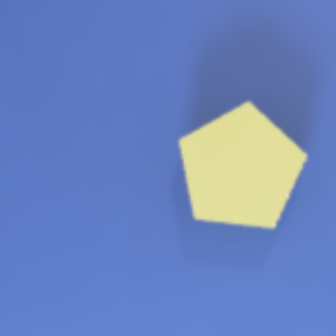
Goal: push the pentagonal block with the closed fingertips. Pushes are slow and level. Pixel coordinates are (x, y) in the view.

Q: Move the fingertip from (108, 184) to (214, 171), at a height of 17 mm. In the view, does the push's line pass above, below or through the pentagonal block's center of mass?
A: Through it

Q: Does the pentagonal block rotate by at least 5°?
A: No.
